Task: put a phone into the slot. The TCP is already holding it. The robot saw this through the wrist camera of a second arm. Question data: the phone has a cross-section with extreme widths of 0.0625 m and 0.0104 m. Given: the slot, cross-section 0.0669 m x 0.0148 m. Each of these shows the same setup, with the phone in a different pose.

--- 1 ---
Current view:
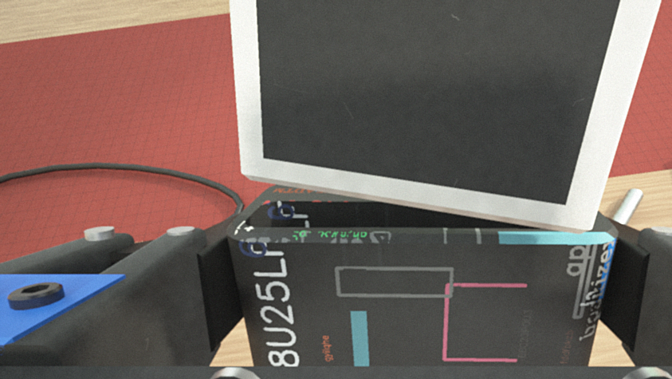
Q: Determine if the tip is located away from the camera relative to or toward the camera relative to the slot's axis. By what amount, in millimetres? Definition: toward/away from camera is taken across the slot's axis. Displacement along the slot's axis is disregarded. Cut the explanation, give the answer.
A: 9 mm toward
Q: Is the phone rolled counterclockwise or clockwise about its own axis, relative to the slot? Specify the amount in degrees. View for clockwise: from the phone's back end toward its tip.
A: 11 degrees clockwise
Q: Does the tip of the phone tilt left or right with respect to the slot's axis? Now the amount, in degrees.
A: 6 degrees left
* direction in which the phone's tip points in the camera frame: [-0.10, 0.91, 0.40]

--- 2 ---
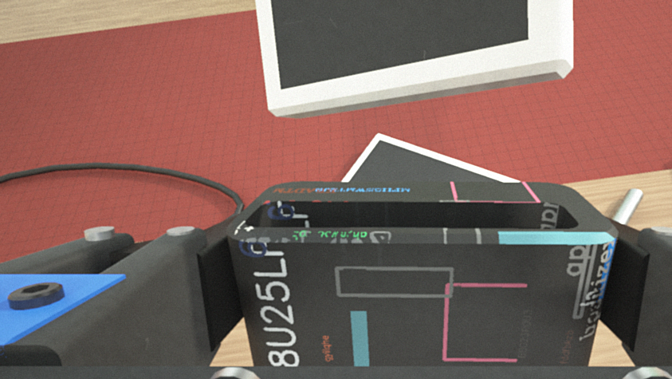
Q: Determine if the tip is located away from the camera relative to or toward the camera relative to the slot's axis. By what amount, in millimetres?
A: 4 mm away
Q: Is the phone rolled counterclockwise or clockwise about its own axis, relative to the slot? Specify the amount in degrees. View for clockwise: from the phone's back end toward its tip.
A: 27 degrees clockwise
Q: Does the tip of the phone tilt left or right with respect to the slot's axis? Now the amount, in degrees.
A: 4 degrees right
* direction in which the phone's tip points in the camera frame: [0.07, 0.98, 0.16]

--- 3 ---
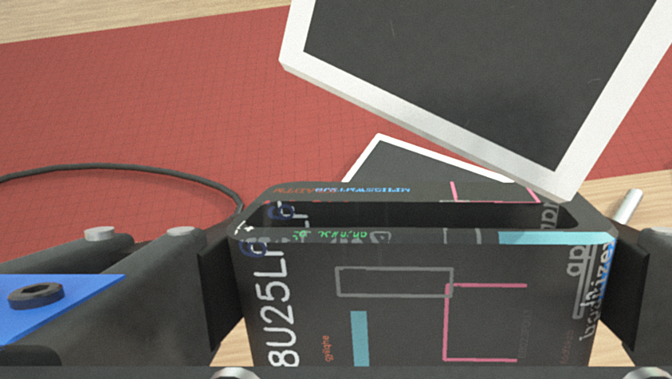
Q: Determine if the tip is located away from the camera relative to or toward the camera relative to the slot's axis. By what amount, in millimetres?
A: 3 mm away
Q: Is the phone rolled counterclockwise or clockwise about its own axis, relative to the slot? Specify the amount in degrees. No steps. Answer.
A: 17 degrees clockwise
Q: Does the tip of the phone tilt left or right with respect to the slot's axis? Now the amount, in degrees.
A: 22 degrees left
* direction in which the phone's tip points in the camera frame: [-0.36, 0.82, 0.45]

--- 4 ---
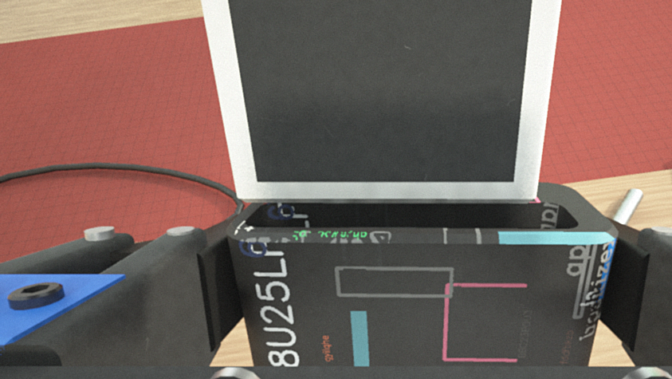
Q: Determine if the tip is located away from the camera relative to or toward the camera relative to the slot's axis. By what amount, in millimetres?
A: 5 mm away
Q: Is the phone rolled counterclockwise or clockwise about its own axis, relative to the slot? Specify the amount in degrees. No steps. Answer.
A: 0 degrees
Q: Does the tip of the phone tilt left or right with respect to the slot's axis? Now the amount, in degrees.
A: 0 degrees
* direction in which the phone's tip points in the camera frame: [0.01, 0.91, 0.41]
